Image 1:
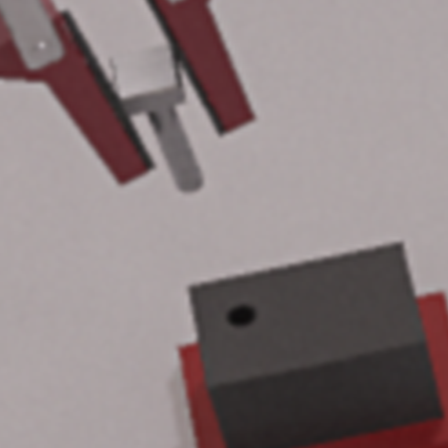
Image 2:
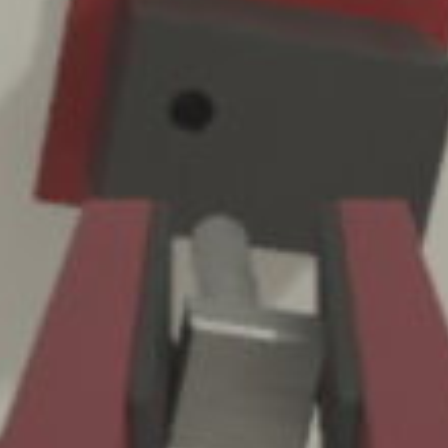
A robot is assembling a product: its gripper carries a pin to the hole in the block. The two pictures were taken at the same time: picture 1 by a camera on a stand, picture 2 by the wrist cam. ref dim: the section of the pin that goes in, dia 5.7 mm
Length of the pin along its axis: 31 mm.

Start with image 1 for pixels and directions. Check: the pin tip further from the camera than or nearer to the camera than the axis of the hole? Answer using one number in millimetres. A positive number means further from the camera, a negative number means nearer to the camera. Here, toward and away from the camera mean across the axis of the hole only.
-2
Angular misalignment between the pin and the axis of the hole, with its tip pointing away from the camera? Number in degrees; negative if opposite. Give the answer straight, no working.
2
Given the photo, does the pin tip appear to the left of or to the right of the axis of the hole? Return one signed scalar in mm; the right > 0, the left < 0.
-2
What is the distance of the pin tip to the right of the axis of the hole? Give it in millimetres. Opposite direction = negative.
-2
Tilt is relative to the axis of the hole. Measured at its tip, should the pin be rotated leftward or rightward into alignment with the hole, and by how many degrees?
Leftward, 4°
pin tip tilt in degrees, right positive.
4
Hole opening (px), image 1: x=241, y=315
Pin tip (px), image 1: x=190, y=182
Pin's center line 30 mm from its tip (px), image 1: x=146, y=75
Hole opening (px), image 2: x=191, y=112
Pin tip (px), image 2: x=218, y=242
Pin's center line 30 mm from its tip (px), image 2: x=245, y=389
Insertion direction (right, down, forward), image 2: [-0.16, -0.21, 0.96]
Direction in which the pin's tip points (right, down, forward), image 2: [-0.09, -0.24, 0.97]
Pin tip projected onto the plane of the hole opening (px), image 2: x=174, y=122
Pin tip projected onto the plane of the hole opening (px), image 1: x=233, y=323
